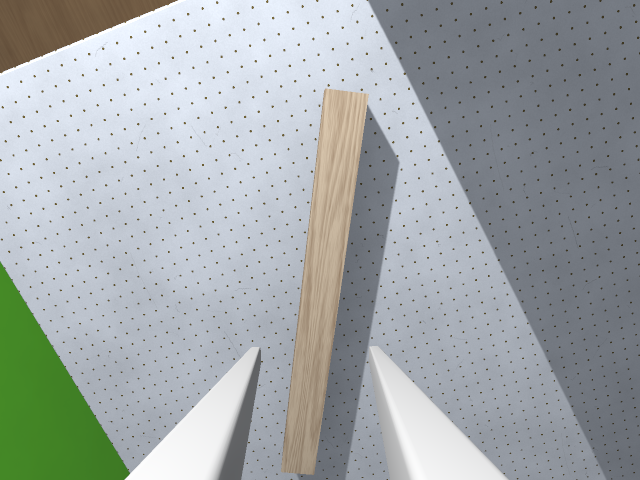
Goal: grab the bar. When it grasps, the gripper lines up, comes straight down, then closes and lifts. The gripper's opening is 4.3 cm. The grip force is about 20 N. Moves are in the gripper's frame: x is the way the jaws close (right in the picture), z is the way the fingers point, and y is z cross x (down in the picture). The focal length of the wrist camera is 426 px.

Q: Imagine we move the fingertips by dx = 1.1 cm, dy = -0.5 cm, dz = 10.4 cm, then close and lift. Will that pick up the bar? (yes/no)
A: yes
